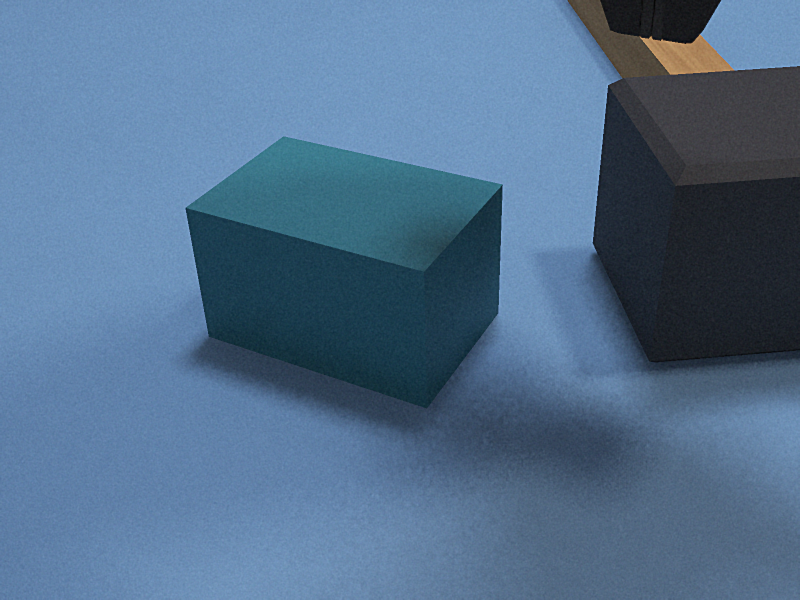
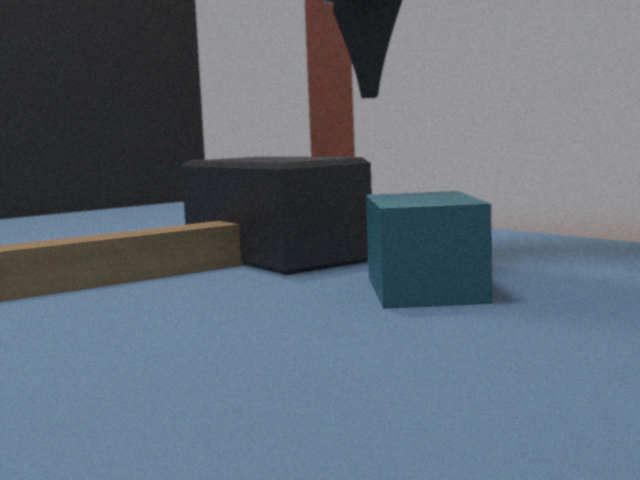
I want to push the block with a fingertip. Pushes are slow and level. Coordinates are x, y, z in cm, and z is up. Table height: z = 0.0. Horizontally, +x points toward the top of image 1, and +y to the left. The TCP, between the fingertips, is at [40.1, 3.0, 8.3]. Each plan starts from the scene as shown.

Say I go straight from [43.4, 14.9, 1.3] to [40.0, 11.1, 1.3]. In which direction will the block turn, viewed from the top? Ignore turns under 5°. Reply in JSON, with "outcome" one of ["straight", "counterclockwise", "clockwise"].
{"outcome": "counterclockwise"}

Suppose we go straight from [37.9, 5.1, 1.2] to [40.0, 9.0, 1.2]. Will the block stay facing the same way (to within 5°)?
No.

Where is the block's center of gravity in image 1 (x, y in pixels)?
[350, 263]

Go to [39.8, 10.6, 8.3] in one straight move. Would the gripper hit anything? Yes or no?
No

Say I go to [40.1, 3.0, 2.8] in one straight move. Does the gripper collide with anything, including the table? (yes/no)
yes

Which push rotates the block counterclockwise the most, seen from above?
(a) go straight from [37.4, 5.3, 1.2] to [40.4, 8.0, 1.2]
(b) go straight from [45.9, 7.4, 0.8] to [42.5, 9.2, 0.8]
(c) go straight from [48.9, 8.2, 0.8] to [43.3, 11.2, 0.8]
(c)
